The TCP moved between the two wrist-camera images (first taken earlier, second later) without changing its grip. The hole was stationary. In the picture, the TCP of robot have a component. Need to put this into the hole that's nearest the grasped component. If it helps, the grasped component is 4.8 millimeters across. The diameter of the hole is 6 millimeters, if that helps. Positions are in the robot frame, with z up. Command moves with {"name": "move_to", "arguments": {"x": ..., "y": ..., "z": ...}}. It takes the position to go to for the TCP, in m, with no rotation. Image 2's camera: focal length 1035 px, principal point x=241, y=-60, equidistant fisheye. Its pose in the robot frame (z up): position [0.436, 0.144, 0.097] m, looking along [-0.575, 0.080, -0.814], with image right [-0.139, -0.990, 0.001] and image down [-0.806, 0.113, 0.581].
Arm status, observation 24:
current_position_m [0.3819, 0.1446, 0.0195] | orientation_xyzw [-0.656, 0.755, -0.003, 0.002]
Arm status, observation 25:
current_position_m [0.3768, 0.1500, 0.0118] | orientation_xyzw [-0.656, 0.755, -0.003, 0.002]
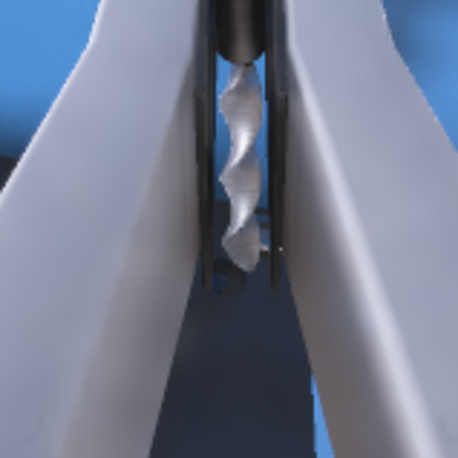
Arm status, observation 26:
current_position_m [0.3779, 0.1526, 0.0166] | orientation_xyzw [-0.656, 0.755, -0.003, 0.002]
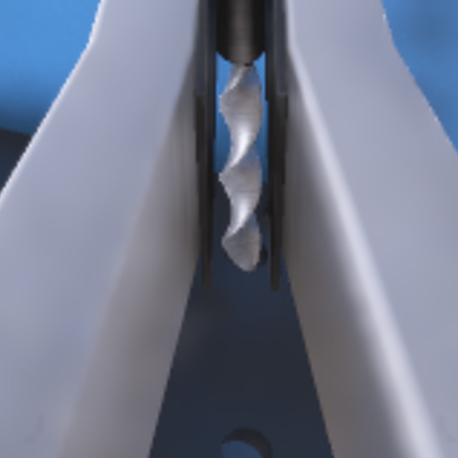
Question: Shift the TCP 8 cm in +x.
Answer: {"name": "move_to", "arguments": {"x": 0.4579, "y": 0.1526, "z": 0.0166}}

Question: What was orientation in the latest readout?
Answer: [-0.656, 0.755, -0.003, 0.002]

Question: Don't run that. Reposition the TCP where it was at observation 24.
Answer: {"name": "move_to", "arguments": {"x": 0.3819, "y": 0.1446, "z": 0.0195}}
